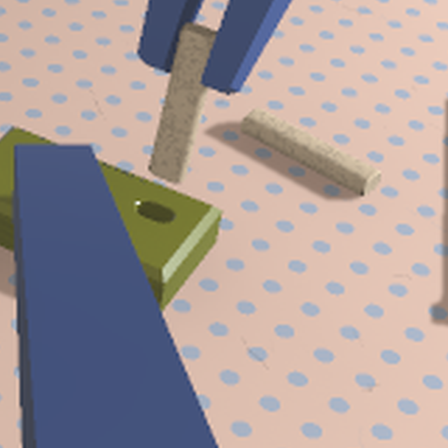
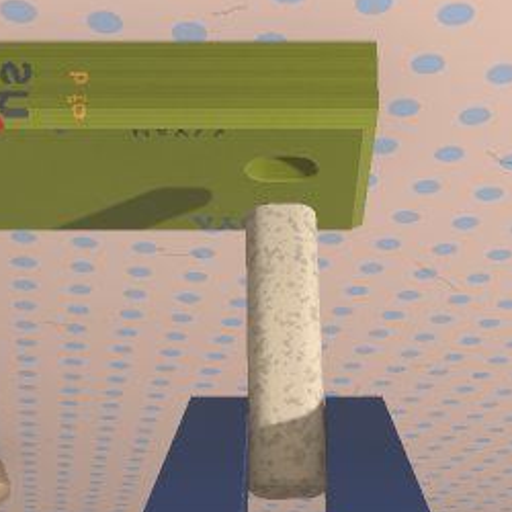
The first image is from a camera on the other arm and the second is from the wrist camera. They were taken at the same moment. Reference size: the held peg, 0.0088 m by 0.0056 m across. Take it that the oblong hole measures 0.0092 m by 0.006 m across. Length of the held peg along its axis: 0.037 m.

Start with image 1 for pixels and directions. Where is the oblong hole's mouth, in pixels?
x=155, y=211
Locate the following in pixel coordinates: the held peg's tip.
x=166, y=174
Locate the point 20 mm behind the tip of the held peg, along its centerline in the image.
x=185, y=99
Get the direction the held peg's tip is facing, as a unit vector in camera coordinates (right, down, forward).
[-0.13, 0.85, 0.51]
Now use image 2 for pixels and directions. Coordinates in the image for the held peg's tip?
x=280, y=213
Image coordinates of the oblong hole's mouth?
x=281, y=169
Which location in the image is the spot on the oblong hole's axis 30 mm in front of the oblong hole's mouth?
x=280, y=386
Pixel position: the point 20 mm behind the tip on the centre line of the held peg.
x=284, y=355
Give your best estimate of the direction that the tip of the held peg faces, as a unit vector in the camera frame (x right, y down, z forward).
[-0.03, -0.90, 0.43]
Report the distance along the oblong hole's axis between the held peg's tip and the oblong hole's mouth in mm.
8.3 mm
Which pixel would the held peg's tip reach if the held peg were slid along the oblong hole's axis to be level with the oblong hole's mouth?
x=280, y=155
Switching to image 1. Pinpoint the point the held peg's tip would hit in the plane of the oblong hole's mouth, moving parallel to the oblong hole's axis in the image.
x=161, y=203
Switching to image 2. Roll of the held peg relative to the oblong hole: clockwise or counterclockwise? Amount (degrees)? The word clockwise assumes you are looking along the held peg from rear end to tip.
0.0°
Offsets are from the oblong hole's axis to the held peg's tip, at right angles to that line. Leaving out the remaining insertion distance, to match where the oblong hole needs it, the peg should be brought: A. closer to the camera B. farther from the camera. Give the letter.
B
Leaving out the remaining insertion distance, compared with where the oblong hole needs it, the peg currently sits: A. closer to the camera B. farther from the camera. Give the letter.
A
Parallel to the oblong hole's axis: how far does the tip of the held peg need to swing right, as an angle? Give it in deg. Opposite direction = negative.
1.4
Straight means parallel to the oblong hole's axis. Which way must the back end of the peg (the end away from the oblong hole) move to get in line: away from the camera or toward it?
Away from the camera
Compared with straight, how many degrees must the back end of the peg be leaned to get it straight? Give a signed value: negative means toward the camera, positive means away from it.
+6.8°
